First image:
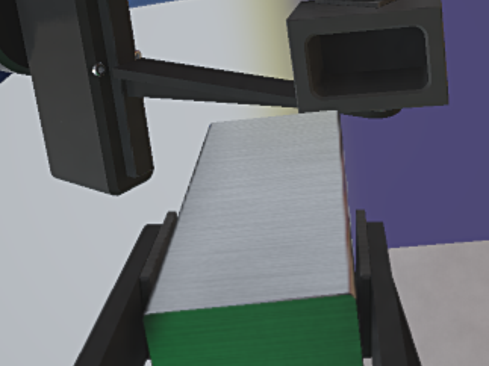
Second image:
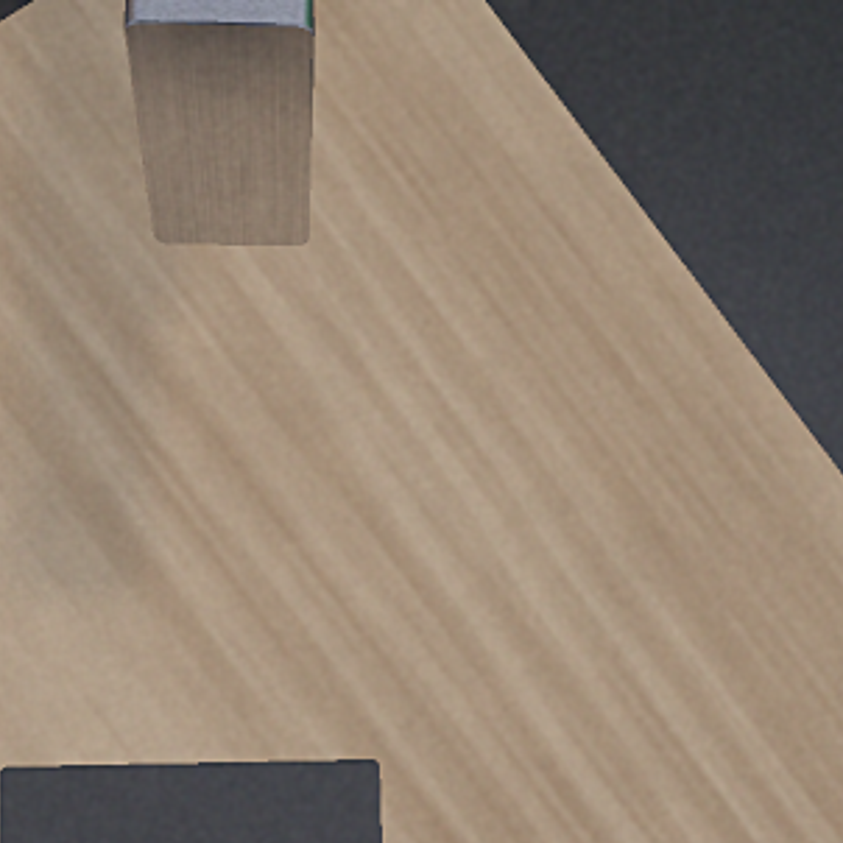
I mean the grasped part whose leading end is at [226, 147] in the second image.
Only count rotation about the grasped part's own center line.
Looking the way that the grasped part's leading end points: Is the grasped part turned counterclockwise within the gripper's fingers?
yes
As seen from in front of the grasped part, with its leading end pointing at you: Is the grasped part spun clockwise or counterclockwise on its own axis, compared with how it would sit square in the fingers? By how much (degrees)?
clockwise, 5.1°
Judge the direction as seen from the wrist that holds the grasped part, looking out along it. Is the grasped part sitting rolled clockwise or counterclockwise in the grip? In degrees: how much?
counterclockwise, 5.1°
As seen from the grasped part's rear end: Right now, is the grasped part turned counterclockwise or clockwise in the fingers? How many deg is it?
counterclockwise, 5.1°
